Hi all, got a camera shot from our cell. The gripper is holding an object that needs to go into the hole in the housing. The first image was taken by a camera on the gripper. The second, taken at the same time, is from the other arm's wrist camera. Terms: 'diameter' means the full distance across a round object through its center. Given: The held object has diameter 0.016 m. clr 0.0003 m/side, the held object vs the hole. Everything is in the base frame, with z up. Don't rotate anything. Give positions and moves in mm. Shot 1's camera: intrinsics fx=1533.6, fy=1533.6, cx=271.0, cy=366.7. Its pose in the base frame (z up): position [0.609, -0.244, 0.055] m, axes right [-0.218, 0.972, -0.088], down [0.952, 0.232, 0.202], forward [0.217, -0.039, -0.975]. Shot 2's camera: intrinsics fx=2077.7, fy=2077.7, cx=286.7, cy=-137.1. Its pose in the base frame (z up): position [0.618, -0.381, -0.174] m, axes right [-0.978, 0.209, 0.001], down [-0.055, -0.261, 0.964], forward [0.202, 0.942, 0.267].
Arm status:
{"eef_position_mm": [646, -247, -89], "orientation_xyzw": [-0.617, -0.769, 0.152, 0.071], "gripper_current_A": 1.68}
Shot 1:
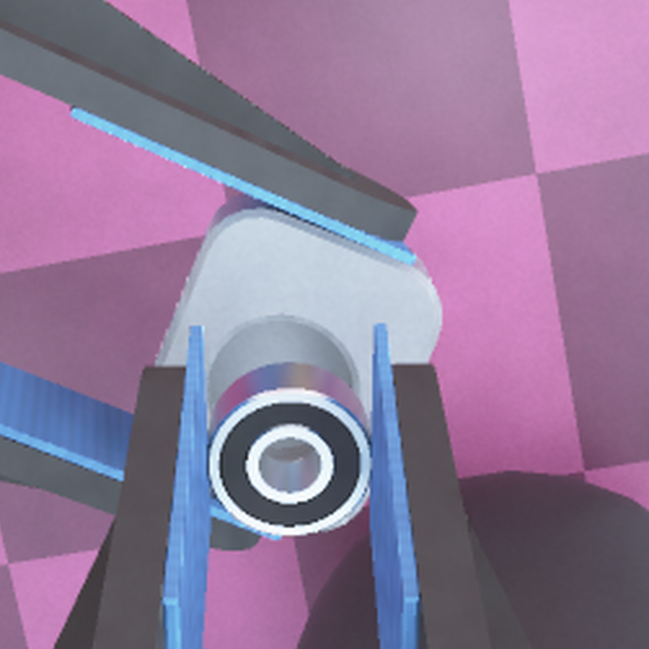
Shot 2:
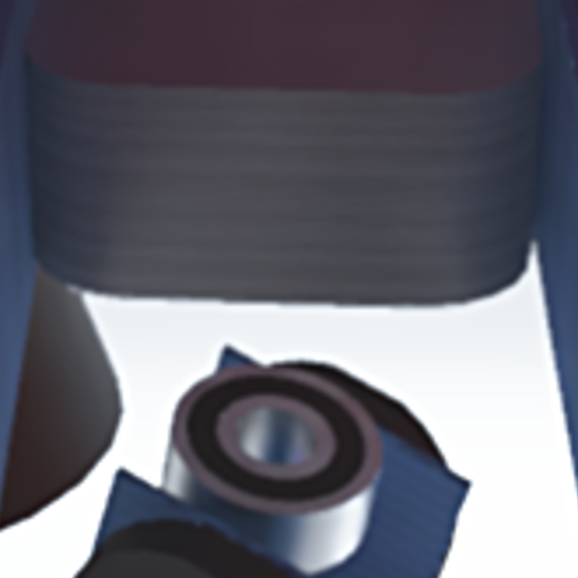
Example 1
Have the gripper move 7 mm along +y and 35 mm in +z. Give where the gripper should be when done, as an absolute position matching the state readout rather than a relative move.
[646, -240, -54]

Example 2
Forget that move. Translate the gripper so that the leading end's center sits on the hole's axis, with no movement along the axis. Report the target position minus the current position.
[1, -1, 0]
